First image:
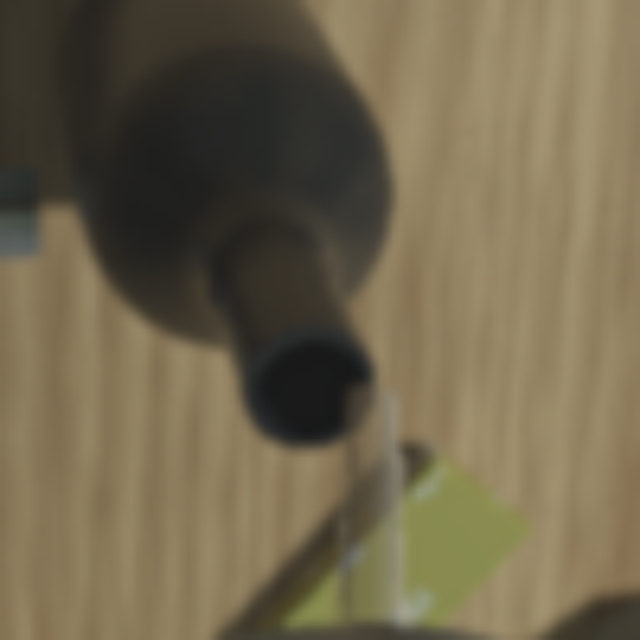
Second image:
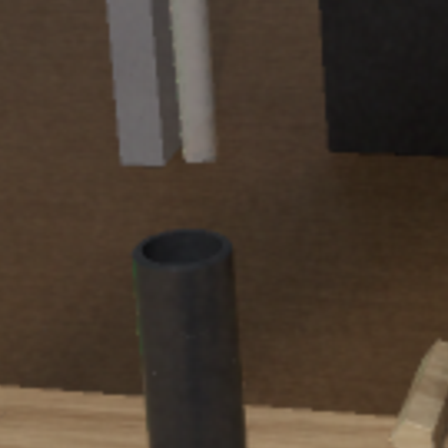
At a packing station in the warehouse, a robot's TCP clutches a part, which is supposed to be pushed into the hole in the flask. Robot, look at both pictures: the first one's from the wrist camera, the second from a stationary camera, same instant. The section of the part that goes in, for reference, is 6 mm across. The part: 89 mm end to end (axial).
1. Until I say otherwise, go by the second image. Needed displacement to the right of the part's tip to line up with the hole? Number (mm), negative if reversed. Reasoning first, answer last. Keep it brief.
Tip at [200, 159], hole at [182, 247]
Gap along the axis ≈ 15.3 mm
Pushed straight in, it lands at [208, 259]
Its miss has a component of 25.5 px to the right
Scale that way ≈ 6.97 px/mm
Offset = 25.5 / 6.97 = 3.7 mm
So: -3.7
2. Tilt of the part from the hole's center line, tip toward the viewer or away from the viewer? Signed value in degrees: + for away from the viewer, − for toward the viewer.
-11
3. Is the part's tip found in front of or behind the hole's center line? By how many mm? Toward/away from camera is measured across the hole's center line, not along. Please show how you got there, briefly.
The second image: tip at [200, 159], hole at [182, 247]
The first image: tip at [371, 405], hole at [310, 390]
Let g be the gap along the axis, d the offset away from the second image's camera, and s the offset to the right in the second image
s ≈ 3.7 mm
In the second image it looks 12.1 mm out along the axis: 0.92 g + 0.39 d = 12.1
In the first image it looks 5.1 mm across the axis (right is positive): -1.0 d + 0.02 s = 5.1
Solving: g = 15.3 mm, d = -5.0 mm
So: In front, 5.0 mm
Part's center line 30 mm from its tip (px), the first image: [370, 569]
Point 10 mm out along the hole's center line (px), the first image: [325, 430]
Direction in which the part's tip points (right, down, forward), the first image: [0.00, -0.49, 0.87]
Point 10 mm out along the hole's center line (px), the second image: [177, 183]
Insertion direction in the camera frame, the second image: [0.07, 0.96, 0.27]
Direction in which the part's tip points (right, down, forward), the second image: [0.08, 0.99, 0.08]
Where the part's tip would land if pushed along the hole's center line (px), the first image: [345, 344]
